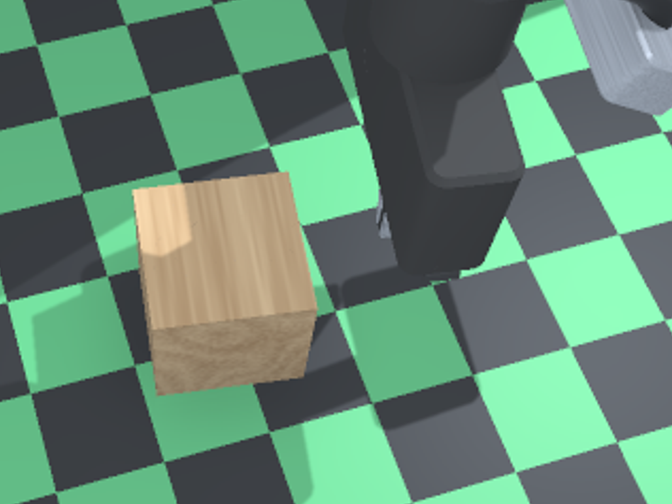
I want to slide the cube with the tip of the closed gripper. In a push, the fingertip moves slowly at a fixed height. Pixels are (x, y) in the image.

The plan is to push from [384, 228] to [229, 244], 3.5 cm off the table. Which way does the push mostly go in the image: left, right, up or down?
left

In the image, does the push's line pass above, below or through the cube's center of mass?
Above it

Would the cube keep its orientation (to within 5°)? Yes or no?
No
